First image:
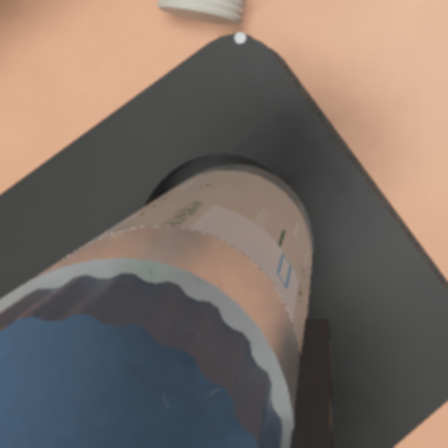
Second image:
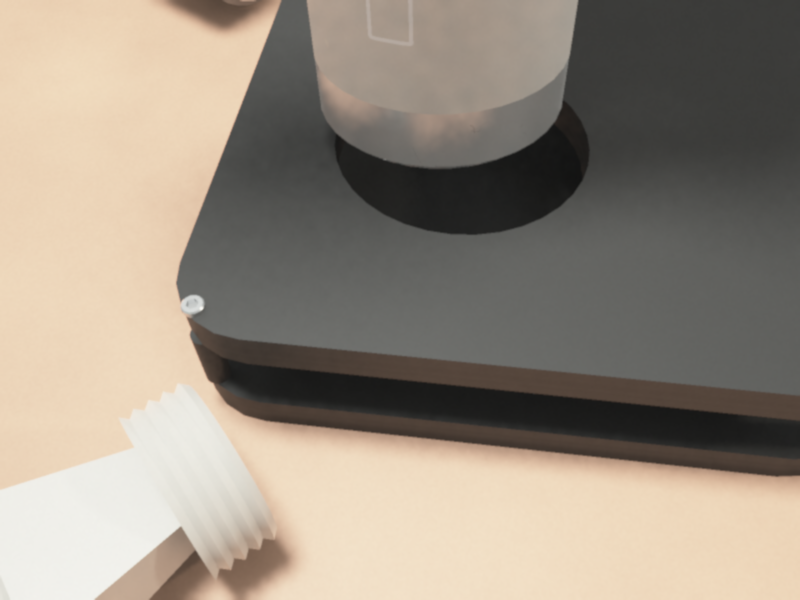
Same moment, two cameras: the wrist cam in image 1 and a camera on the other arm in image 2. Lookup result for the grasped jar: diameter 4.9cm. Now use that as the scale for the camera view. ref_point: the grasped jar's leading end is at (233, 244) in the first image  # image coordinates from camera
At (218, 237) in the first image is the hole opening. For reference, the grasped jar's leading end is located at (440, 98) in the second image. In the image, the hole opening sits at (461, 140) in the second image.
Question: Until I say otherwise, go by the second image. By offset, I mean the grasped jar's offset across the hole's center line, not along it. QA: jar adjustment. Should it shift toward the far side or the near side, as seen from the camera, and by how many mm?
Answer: Near side, 4.5 mm
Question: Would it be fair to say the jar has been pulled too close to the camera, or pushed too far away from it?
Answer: pushed
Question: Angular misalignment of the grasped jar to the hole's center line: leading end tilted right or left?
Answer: Right
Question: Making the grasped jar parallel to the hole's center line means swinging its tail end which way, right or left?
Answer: Right
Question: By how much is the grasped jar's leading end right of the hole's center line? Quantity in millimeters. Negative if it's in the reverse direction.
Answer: -4.9
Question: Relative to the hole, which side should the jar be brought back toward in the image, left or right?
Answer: Right
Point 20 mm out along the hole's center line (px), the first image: (197, 256)
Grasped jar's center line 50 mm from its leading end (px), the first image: (186, 321)
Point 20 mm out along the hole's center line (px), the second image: (467, 57)
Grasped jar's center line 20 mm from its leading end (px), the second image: (441, 5)
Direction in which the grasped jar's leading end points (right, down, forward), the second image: [0.03, 0.66, 0.75]
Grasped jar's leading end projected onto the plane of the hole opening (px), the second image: (439, 124)
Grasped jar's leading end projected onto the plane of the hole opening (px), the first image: (238, 238)
